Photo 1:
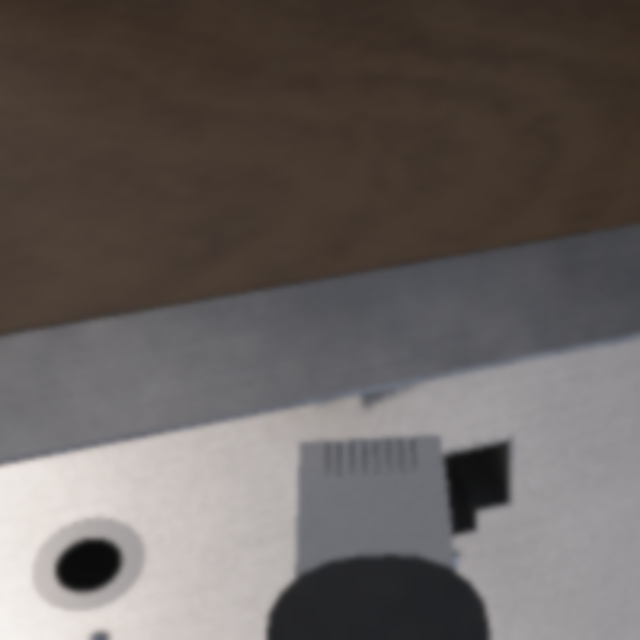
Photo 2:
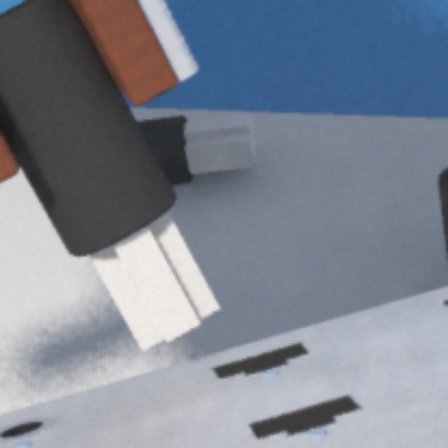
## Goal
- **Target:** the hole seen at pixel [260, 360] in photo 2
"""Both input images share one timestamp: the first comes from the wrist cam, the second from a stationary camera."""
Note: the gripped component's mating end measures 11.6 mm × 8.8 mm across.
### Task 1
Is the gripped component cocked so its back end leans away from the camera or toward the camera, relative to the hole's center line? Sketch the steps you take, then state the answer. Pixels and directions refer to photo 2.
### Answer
If it were straight, the gripped component would be seen about 78° from end-on
It's seen about 76° from end-on
Its back end leans 78 - 76 = 2° toward the camera, so its leading end points away from the camera
=> toward
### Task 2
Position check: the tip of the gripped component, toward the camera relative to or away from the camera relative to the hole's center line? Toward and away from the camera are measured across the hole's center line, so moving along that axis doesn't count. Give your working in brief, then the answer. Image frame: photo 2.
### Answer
Photo 2: leading end at [178, 326], hole at [260, 360]
Photo 1: leading end at [371, 468], hole at [447, 485]
Let g be the gap along the axis, d the offset away from photo 2's camera, and s the offset to the right in photo 2
s ≈ -9.2 mm
In photo 2 it looks 7.2 mm out along the axis: 0.97 g + 0.24 d = 7.2
In photo 1 it looks -3.8 mm out along the axis: 0.71 g - 0.64 d + 0.28 s = -3.8
Solving: g = 5.5 mm, d = 8.0 mm
=> away
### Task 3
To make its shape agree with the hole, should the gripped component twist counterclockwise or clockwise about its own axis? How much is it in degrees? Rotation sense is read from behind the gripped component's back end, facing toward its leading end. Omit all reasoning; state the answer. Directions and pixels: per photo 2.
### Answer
clockwise, 1°
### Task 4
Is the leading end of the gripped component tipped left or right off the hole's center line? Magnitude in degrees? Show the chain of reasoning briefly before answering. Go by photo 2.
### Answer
Leading end at [178, 326]
30 mm back along its center line: [68, 125]
If it were straight, that would be at [118, 104]
The difference has a component of 53.5 px left
At about 7.81 px/mm, that's 53.5 / 7.81 = 6.9 mm
Its back end leans asin(6.9 / 30) = 13° that way, so its leading end points right
=> right, 13°
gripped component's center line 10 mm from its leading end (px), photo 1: [375, 569]
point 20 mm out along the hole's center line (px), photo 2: [221, 212]
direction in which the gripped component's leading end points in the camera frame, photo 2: [0.45, 0.84, 0.31]
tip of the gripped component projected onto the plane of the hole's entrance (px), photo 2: [189, 365]
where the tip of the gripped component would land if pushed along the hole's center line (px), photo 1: [354, 423]
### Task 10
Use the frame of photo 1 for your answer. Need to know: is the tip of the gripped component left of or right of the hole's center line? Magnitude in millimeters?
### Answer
left, 5.6 mm
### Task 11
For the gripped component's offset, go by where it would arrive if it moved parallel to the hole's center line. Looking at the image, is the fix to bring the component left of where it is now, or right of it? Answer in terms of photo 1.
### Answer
The fix is to bring it right.
